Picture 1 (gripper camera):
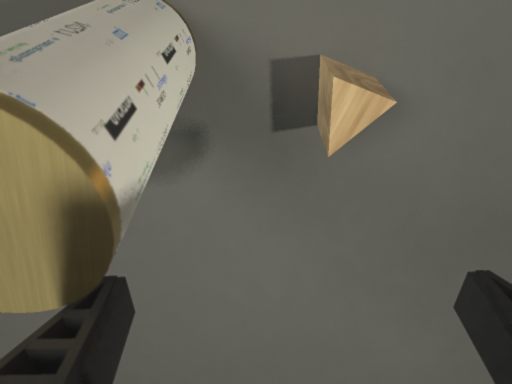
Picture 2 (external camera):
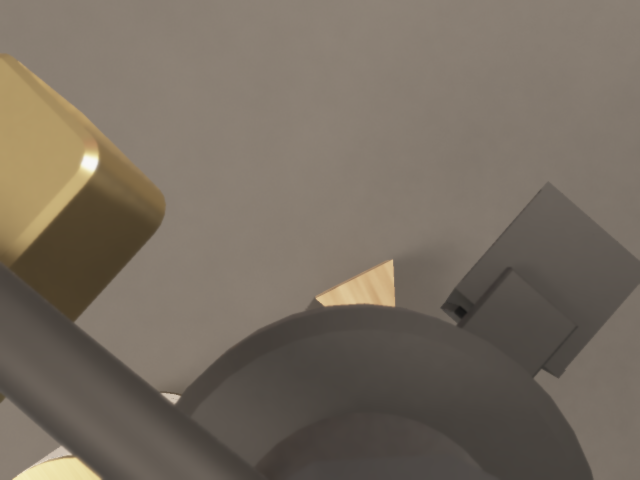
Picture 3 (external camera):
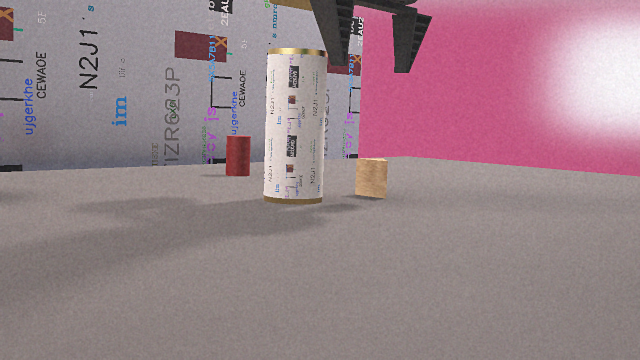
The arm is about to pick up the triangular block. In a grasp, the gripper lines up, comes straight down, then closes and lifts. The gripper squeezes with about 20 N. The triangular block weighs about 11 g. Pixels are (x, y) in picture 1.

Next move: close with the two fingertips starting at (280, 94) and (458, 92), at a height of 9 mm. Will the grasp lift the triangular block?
Yes.
